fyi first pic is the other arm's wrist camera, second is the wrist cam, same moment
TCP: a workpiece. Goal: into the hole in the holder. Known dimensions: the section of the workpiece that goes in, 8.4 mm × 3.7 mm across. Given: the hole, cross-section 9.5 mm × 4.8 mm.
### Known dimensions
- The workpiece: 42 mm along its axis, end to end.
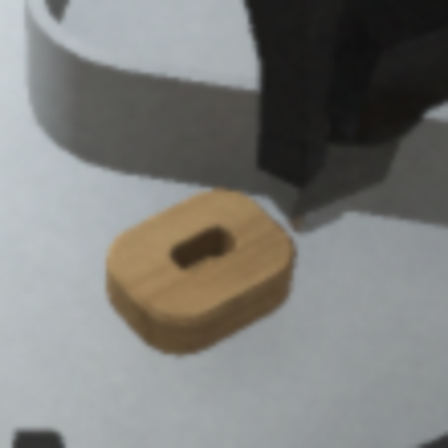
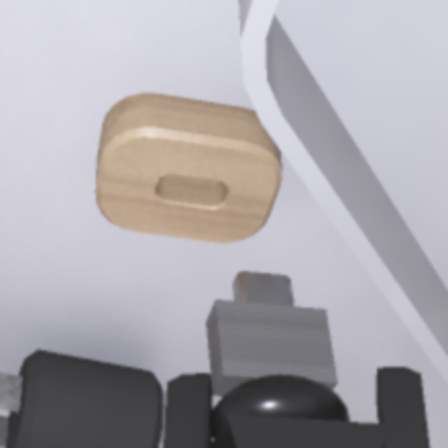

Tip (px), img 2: [261, 280]
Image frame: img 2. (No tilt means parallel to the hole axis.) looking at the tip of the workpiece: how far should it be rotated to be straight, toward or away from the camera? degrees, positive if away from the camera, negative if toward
+5°
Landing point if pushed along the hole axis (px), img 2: [259, 245]
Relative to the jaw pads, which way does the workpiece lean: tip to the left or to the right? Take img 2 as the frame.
Left
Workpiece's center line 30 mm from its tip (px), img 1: [372, 48]
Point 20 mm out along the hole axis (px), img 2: [194, 305]
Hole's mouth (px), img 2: [192, 192]
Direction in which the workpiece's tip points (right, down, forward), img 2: [-0.09, -0.89, 0.45]
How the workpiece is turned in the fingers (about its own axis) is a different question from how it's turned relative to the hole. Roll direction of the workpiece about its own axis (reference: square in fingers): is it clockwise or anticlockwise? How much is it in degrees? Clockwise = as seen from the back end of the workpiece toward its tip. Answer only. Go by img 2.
Clockwise, 19°
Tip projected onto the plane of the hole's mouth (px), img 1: [308, 250]
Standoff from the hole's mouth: 6.6 mm
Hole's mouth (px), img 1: [204, 248]
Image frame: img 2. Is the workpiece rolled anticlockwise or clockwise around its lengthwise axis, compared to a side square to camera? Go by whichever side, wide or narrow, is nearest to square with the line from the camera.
Clockwise
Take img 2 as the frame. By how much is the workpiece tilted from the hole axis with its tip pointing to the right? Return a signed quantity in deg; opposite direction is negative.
-3
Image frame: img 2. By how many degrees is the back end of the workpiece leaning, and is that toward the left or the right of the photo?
3°, toward the right.
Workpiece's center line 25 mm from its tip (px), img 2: [281, 434]
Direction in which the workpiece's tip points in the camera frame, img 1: [-0.12, 0.59, 0.80]
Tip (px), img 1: [314, 218]
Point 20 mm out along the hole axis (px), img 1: [214, 143]
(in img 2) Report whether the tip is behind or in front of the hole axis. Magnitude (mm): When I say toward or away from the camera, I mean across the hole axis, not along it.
Behind, 11.1 mm
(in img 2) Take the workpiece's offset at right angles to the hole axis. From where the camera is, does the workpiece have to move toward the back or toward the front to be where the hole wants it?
front
